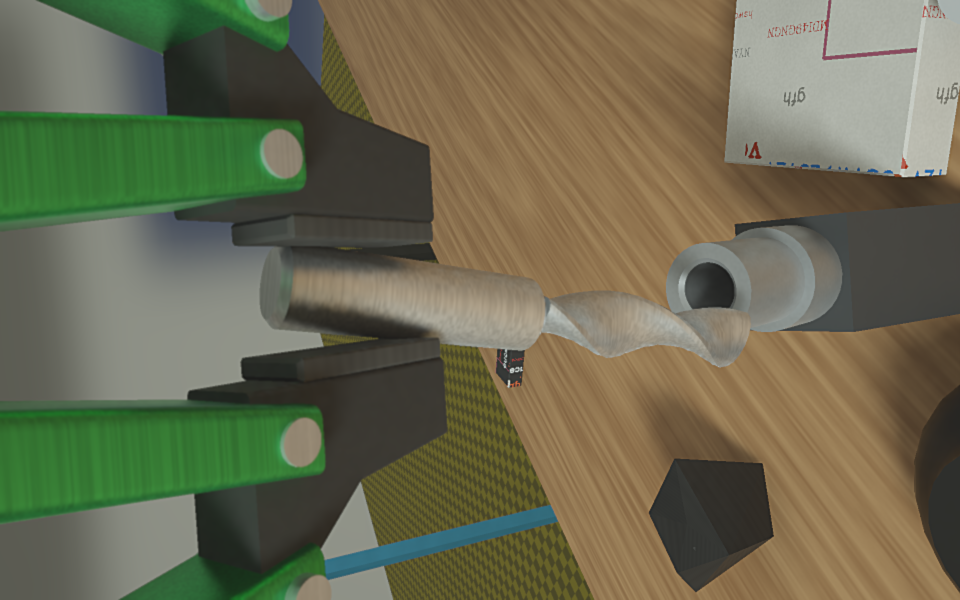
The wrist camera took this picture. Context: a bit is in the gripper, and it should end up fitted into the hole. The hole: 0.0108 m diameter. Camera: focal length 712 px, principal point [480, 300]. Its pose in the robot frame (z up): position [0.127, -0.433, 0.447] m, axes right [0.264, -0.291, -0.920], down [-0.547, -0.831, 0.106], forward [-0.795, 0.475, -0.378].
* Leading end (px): [735, 339]
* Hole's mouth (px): [706, 290]
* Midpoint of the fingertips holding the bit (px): [408, 291]
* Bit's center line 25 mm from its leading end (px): [633, 327]
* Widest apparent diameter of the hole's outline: 56 px
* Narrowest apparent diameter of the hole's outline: 50 px
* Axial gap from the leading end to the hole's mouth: 0.0057 m
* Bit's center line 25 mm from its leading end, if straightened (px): [652, 362]
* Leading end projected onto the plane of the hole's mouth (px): [751, 334]
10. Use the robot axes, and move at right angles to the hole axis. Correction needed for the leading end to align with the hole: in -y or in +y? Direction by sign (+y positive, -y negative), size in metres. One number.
+0.0115
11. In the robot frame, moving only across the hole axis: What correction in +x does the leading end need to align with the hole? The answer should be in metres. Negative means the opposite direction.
-0.0018
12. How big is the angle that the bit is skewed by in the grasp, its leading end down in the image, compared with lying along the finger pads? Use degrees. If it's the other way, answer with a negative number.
+9.7
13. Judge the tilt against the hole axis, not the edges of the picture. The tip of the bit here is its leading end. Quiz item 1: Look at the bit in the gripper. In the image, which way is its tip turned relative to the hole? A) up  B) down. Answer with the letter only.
B
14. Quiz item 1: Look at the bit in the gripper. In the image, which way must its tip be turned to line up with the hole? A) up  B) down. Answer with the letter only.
A
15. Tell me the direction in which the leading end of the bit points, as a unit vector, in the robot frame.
[-0.26, -0.08, -0.96]
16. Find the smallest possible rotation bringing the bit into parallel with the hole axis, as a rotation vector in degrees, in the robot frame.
[15, 1, -4]
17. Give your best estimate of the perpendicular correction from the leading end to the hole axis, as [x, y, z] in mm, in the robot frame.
[-1.8, 11.5, 2.7]
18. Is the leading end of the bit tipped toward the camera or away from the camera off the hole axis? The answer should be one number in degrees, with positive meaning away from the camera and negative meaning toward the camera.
-6.3
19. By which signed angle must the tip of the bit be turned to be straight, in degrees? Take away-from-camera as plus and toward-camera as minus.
+6.3°
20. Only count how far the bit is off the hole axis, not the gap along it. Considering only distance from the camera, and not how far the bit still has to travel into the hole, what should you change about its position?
Move it farther from the camera
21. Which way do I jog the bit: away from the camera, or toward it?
away
